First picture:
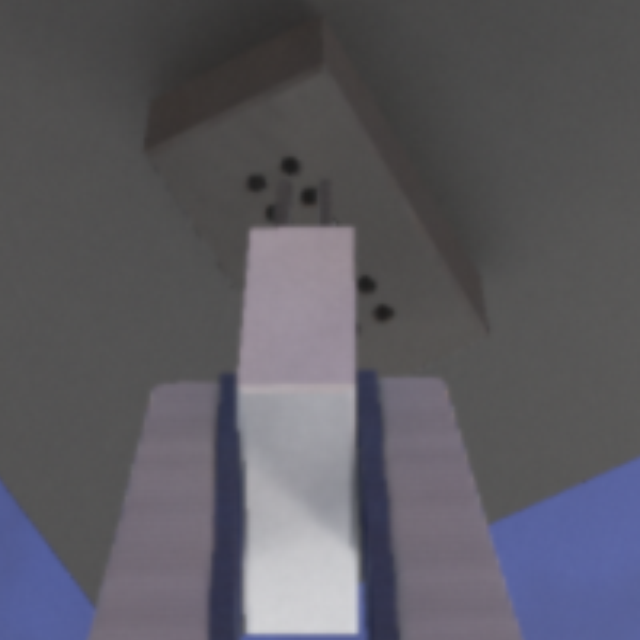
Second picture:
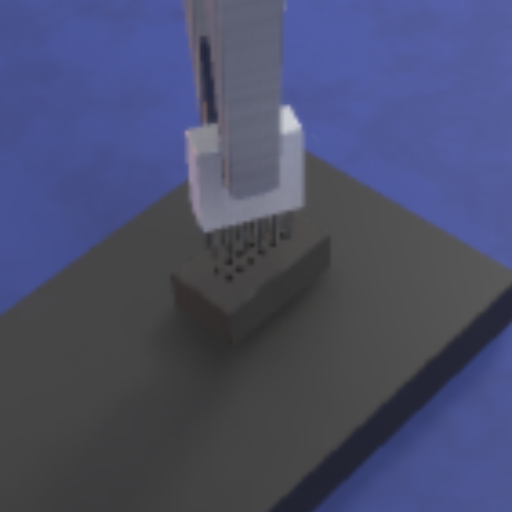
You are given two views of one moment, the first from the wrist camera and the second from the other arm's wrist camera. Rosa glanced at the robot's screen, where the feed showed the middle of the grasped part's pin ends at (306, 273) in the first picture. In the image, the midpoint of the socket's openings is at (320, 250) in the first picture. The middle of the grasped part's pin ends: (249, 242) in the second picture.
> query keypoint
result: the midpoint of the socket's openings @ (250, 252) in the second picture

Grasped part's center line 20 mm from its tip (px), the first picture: (300, 471)
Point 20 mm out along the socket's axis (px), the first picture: (325, 437)
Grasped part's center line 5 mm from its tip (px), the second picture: (248, 220)
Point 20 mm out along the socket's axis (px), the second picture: (243, 158)
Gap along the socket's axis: 3 mm
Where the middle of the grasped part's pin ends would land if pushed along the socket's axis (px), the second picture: (250, 257)
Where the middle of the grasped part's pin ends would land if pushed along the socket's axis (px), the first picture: (306, 246)
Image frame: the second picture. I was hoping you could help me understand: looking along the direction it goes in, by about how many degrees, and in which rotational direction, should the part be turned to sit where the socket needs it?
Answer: 28° counterclockwise
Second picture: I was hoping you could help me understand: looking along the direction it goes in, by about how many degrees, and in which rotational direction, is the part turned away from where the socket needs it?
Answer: 28° clockwise
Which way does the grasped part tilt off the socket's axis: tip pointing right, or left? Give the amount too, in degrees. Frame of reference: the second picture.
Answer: Left, 1 deg
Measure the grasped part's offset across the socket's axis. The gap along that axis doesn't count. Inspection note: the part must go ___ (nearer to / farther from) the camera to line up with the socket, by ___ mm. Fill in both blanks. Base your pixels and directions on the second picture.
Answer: Farther from, 1 mm
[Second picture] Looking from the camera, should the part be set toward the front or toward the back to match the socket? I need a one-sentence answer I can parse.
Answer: It should be set toward the back.
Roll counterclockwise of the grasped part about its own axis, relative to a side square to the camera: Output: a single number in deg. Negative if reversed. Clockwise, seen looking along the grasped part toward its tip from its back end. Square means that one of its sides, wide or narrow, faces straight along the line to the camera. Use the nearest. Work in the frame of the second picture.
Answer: 15
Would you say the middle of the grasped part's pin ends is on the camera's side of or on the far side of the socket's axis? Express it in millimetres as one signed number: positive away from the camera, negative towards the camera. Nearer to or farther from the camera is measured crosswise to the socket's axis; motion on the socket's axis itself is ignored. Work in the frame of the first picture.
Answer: 0
